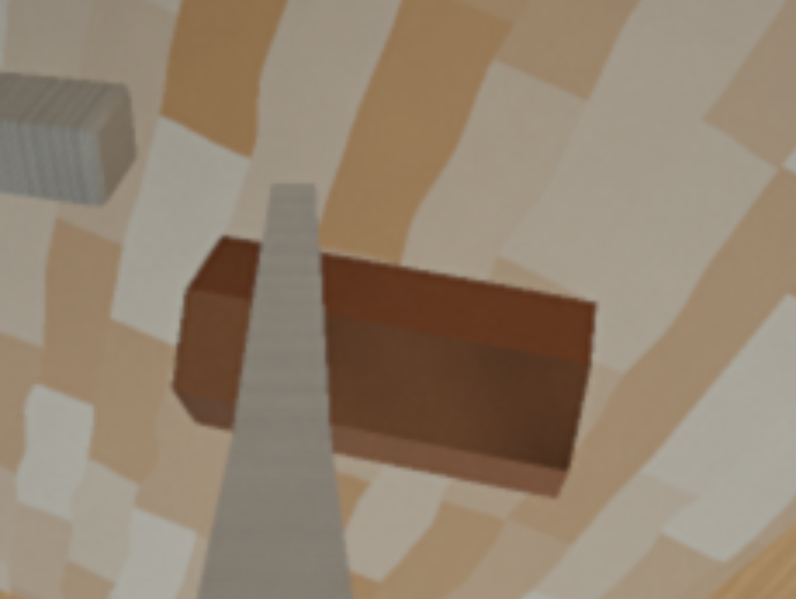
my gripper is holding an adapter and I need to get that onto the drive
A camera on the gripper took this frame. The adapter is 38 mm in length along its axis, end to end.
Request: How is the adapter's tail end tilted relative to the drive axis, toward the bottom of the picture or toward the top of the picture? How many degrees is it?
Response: 0.3 degrees down
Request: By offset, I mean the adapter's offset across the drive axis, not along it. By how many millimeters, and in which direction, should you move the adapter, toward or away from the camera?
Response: 4 mm toward the camera
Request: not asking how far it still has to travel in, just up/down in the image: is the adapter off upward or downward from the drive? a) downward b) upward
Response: a
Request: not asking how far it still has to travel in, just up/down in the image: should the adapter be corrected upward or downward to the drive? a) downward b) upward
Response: b
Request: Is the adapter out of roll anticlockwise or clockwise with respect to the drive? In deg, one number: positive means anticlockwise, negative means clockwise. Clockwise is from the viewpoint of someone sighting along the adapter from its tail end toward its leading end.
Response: 23.5
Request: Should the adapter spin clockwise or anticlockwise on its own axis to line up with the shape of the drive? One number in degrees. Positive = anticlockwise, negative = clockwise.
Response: -23.5
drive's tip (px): x=118, y=146
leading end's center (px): x=205, y=330
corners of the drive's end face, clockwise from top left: x=130, y=90, x=137, y=157, x=107, y=202, x=97, y=133
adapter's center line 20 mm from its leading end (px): x=399, y=367
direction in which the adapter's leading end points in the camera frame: [-0.96, -0.19, 0.20]
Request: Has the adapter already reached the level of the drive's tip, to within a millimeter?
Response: no
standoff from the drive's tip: 11 mm
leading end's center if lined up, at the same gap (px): x=223, y=160
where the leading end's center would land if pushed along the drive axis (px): x=104, y=311
